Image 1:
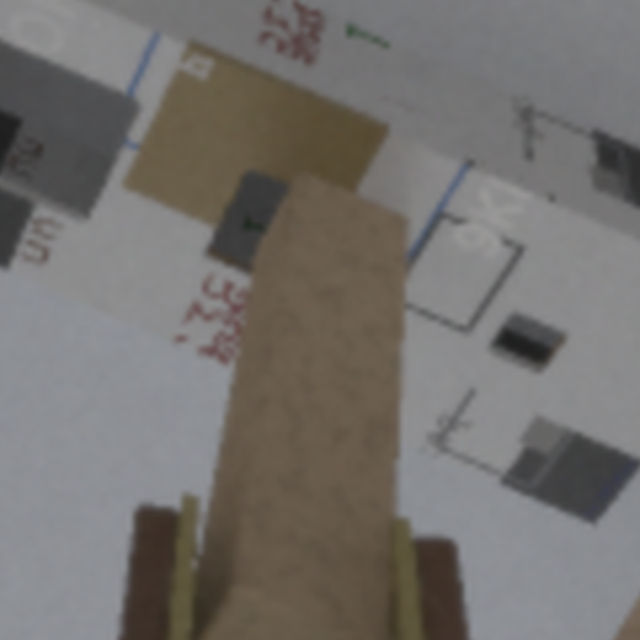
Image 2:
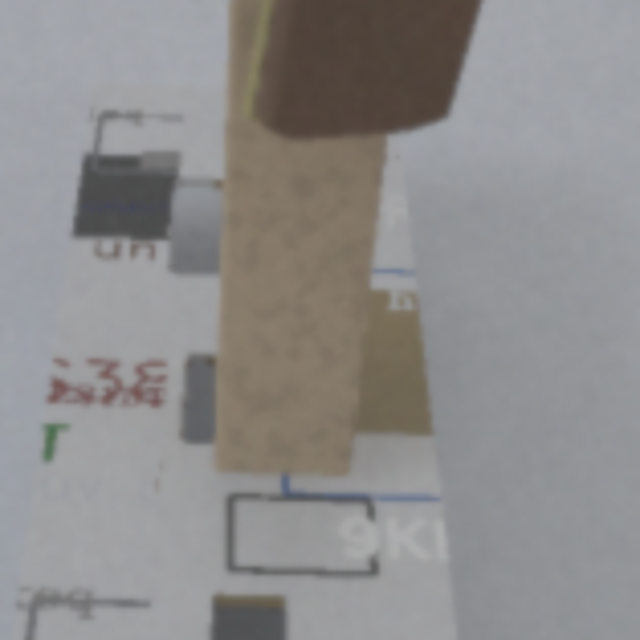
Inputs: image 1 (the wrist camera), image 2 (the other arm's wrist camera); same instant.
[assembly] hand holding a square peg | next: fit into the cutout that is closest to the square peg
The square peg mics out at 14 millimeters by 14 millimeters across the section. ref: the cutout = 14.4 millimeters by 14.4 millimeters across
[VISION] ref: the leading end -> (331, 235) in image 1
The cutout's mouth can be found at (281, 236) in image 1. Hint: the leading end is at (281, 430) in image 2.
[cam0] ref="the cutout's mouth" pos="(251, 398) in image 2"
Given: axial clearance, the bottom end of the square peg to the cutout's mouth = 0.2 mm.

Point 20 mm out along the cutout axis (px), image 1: (260, 360)
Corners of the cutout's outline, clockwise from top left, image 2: (186, 353), (315, 357), (319, 447), (182, 442)
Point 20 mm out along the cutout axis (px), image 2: (258, 250)
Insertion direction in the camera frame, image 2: [-0.03, 0.76, 0.65]
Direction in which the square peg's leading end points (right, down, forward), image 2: [-0.03, 0.76, 0.66]
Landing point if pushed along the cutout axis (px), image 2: (281, 431)
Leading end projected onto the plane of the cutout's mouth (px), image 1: (331, 234)
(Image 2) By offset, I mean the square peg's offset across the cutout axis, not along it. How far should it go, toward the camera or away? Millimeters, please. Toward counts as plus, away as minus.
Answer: -5 mm
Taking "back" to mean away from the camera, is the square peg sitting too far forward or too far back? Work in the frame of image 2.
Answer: too far forward
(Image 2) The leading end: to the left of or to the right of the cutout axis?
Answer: Right
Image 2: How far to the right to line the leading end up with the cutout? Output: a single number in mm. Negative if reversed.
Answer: -3
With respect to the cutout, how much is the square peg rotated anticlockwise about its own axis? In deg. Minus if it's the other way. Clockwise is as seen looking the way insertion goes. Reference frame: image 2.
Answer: 0
